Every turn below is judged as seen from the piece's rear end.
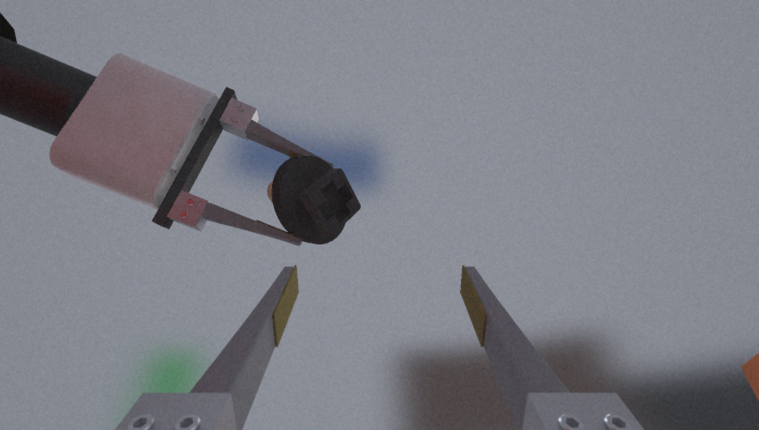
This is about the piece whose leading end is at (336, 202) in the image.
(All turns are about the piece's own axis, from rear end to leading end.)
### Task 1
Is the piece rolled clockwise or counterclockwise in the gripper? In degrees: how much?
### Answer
27° counterclockwise

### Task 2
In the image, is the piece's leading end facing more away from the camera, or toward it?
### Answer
Toward

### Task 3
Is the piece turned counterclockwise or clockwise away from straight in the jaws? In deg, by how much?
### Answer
27° counterclockwise
